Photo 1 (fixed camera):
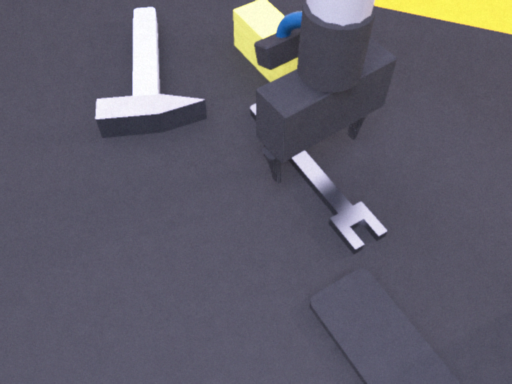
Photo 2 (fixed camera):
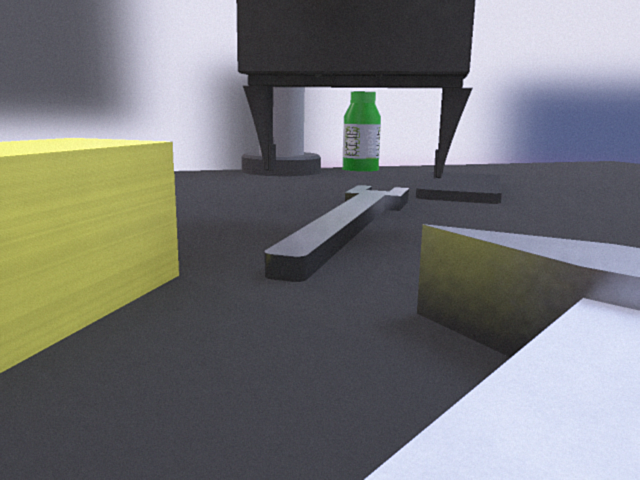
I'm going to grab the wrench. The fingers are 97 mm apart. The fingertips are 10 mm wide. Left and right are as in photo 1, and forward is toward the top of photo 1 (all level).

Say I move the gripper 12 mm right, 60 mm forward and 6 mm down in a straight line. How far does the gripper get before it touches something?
All the way
